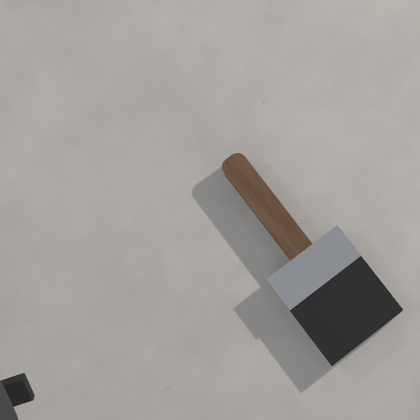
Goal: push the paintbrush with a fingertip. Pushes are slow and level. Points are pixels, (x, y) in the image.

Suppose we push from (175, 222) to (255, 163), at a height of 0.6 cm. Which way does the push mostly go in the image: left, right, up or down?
right

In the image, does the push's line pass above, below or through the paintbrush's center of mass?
Above it

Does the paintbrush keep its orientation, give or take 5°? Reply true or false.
false
